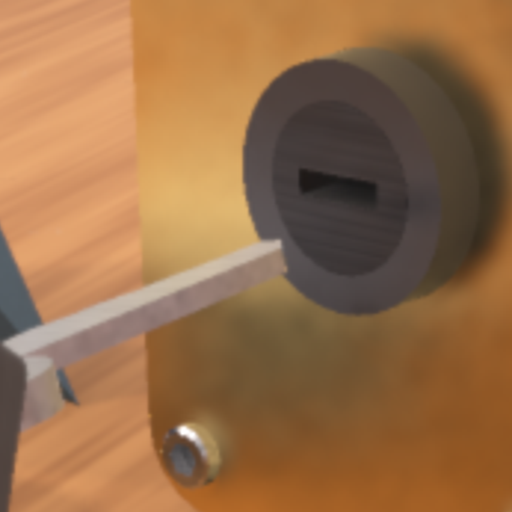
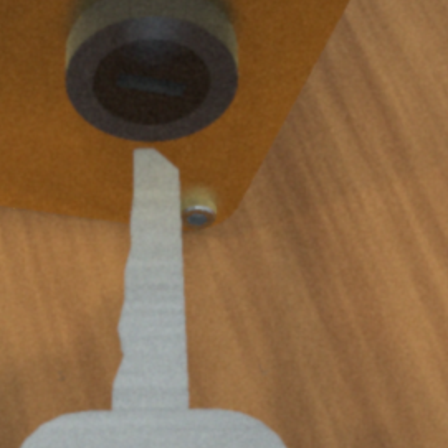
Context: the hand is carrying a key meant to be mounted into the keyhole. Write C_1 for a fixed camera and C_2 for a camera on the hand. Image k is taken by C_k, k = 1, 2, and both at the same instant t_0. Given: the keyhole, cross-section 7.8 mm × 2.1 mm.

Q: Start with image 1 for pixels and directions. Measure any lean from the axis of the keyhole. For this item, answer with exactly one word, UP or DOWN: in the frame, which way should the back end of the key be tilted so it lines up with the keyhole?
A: UP
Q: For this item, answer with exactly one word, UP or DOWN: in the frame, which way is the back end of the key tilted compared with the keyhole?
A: DOWN
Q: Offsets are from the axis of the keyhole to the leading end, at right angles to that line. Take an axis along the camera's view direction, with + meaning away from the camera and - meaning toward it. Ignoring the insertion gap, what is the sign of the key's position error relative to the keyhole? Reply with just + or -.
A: +
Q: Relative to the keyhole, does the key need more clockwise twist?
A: Yes.
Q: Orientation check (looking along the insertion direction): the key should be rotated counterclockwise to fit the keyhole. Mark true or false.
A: False
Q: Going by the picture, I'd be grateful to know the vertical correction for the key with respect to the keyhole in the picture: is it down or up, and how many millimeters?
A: Up, 2.9 mm
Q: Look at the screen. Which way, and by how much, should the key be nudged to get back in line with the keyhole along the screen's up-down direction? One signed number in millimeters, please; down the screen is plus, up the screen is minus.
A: -2.9 mm
